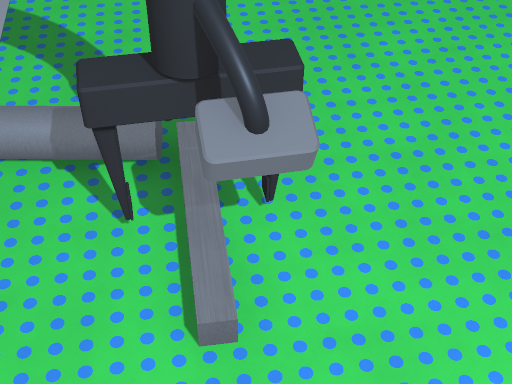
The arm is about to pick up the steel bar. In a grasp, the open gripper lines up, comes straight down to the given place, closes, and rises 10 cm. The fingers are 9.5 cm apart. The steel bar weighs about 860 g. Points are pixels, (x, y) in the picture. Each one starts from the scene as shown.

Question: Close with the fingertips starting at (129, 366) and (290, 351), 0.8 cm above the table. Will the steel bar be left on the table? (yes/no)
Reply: yes

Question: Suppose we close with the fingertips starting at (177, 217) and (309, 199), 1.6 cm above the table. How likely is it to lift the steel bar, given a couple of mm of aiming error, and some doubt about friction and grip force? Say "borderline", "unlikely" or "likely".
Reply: likely
